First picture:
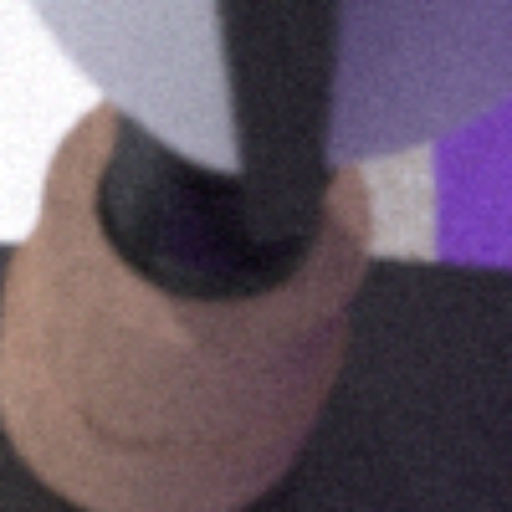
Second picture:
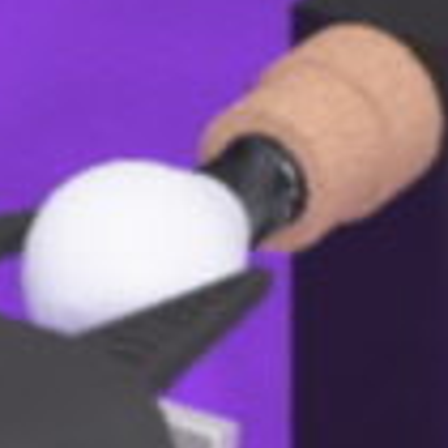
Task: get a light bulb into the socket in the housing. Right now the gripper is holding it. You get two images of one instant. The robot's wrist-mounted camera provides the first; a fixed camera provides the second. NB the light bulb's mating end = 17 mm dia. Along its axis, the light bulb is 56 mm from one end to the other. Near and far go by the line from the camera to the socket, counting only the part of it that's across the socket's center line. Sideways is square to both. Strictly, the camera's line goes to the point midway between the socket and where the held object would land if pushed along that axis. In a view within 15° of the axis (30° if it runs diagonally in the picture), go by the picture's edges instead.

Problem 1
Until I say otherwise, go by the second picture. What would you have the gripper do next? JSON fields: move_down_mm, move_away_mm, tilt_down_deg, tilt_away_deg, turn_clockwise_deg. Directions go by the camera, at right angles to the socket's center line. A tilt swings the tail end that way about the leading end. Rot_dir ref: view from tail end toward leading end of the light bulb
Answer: {"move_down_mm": -0.3, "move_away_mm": 0.1, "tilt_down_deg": 1, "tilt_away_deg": 1, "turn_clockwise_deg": 0}
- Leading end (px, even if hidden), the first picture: (212, 196)
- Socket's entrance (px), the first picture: (209, 207)
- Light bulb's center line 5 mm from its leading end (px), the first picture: (221, 163)
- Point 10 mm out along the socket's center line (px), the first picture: (229, 140)
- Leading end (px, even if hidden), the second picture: (261, 183)
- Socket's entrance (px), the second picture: (263, 180)
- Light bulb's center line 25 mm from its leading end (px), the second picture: (178, 241)
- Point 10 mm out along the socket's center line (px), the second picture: (231, 203)
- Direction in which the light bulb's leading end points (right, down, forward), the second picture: [0.54, -0.43, 0.72]
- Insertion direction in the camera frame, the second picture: [0.54, -0.45, 0.71]
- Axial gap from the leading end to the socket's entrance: 0.001 m
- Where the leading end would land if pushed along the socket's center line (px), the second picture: (265, 181)
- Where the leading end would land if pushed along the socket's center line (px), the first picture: (210, 204)
